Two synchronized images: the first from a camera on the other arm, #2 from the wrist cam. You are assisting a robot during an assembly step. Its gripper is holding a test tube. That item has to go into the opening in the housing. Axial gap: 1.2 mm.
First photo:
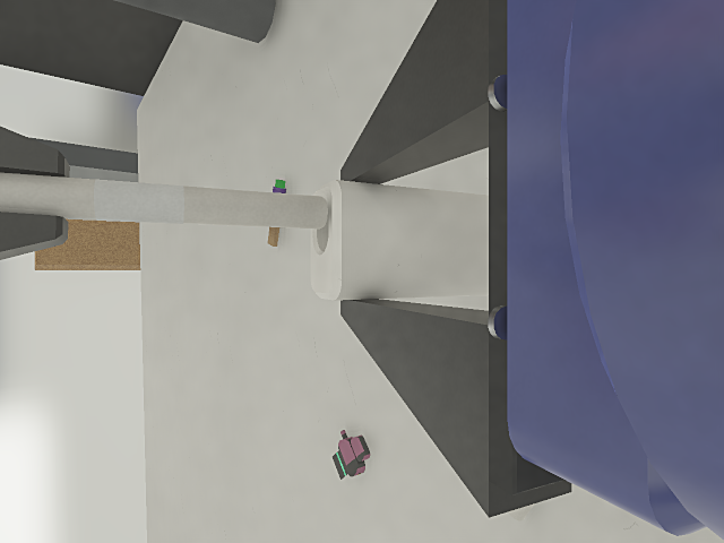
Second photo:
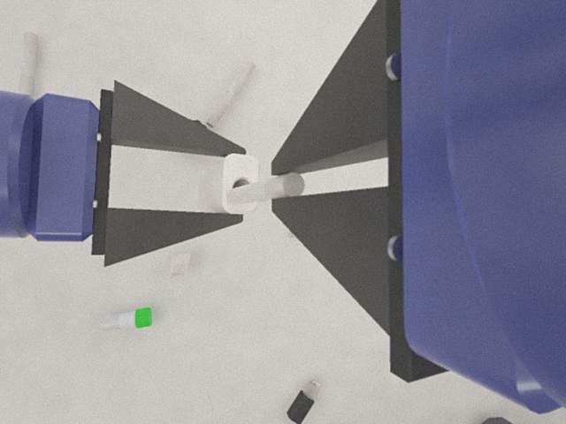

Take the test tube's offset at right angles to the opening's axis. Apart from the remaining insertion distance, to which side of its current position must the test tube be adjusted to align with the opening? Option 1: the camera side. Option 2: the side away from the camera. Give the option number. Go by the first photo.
2
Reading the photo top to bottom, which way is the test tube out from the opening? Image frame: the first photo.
Toward the top
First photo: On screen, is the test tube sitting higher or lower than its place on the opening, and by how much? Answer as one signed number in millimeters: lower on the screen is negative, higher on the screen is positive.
+5.6 mm
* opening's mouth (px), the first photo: (320, 231)
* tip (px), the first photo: (322, 212)
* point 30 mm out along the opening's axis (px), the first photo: (219, 226)
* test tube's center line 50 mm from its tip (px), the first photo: (132, 202)
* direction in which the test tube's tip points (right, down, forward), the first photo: [0.90, -0.01, 0.43]
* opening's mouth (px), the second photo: (243, 188)
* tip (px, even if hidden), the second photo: (234, 196)
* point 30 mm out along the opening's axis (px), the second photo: (261, 184)
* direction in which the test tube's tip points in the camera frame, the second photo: [-0.43, 0.02, 0.90]
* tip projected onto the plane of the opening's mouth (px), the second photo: (234, 196)
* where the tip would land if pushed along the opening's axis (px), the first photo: (326, 213)
